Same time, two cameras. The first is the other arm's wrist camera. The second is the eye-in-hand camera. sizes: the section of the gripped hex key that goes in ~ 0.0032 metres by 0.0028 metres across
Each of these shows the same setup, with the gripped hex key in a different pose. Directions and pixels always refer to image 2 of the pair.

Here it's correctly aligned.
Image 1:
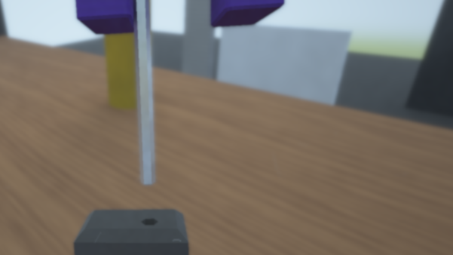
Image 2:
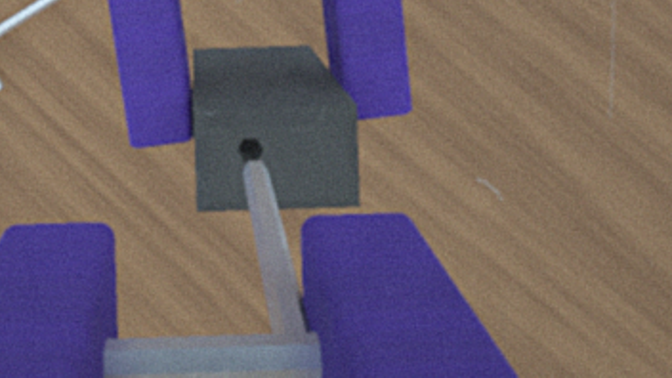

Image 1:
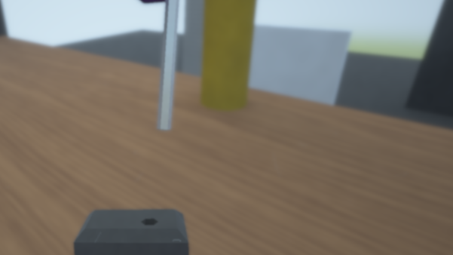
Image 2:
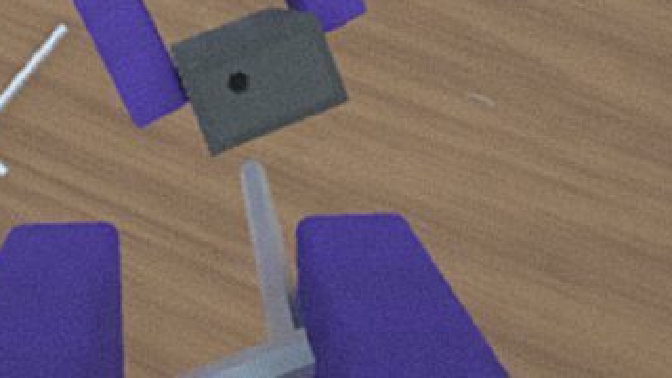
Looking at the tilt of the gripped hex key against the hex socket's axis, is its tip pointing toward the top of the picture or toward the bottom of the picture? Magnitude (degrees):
up, 6 degrees
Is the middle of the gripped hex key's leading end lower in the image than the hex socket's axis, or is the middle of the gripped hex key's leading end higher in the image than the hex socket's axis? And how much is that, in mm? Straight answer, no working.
lower, 9 mm
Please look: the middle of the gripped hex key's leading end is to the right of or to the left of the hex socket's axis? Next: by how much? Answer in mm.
left, 1 mm
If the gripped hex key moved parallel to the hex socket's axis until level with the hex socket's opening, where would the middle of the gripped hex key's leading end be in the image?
[235, 143]
